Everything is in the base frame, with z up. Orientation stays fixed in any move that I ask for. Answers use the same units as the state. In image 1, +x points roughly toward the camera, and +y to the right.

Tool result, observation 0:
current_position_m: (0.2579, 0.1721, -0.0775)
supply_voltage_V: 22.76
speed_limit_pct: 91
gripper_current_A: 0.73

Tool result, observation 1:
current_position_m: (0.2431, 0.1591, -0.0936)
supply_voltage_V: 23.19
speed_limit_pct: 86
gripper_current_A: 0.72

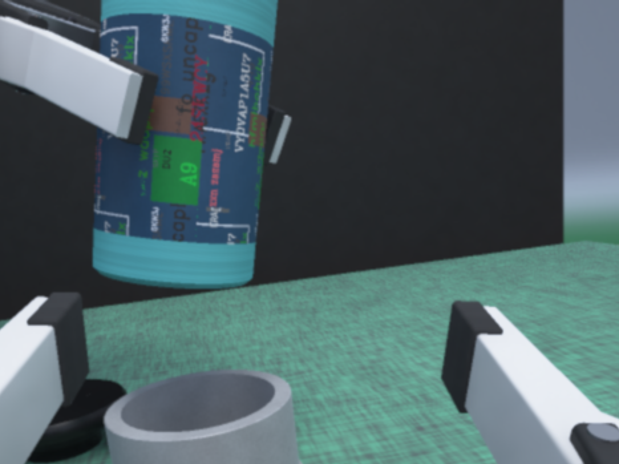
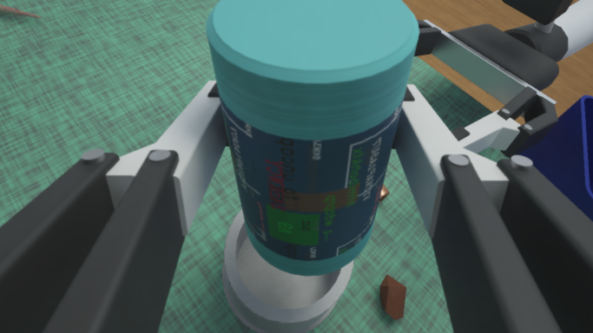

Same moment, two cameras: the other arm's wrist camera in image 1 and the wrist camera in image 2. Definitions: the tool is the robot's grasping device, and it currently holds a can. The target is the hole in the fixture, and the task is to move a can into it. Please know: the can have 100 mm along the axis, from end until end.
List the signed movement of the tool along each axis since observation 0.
(-0.0148, -0.0130, -0.0161)

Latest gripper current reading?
0.72 A
